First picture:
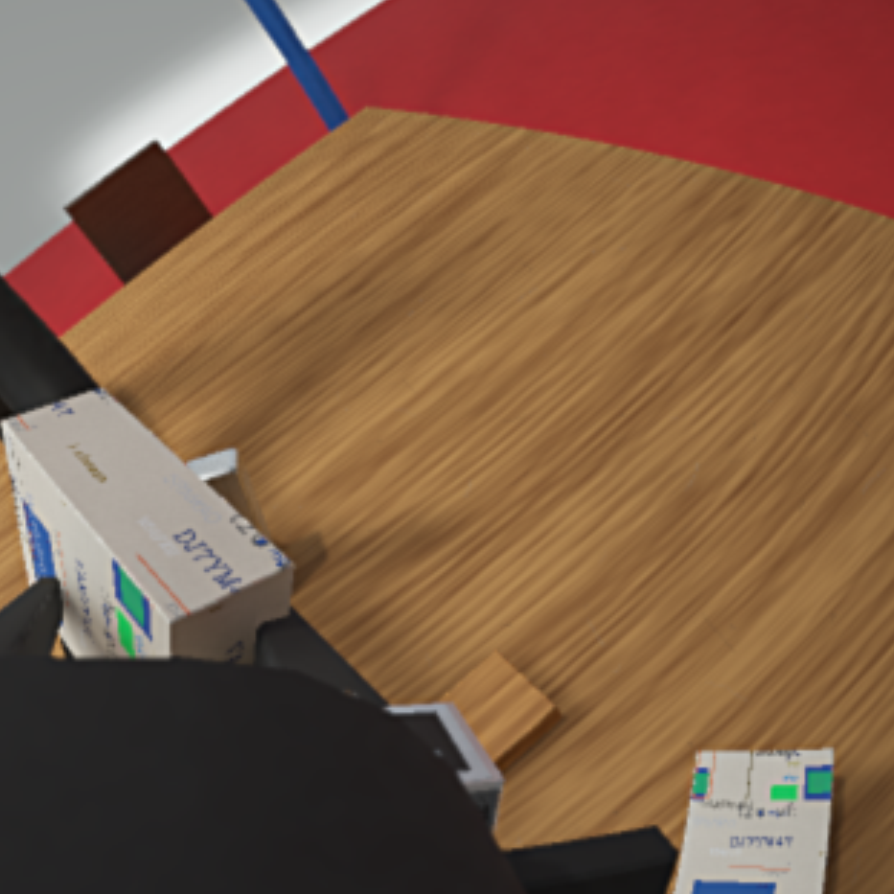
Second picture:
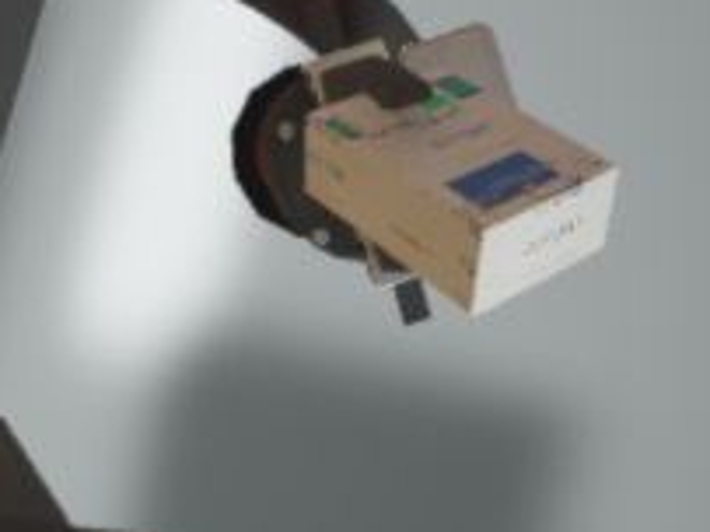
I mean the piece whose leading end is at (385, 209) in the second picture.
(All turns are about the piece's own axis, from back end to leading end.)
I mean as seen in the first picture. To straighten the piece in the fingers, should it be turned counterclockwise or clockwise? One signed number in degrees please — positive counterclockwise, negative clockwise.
-32
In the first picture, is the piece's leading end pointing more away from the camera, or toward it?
away
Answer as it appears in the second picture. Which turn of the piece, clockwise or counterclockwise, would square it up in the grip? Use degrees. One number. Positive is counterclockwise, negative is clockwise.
32
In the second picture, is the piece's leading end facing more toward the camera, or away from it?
toward
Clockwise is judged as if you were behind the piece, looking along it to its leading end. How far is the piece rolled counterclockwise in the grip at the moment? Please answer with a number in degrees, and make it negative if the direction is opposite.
32
